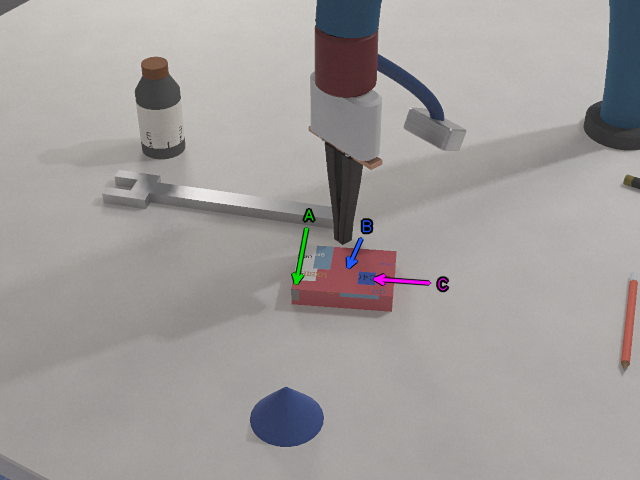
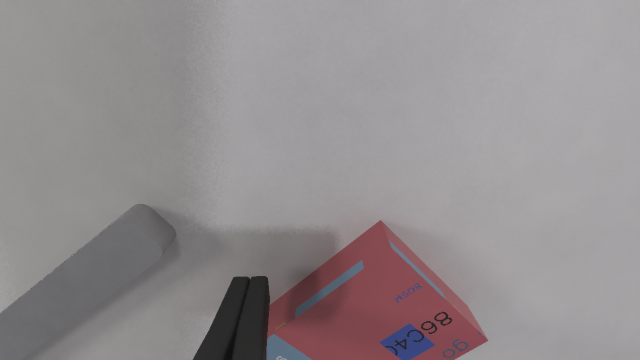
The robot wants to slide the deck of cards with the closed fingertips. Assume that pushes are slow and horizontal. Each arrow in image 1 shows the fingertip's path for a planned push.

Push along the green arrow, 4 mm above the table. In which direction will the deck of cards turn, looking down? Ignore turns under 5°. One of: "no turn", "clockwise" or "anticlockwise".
anticlockwise

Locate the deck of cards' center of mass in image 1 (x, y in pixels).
(344, 277)
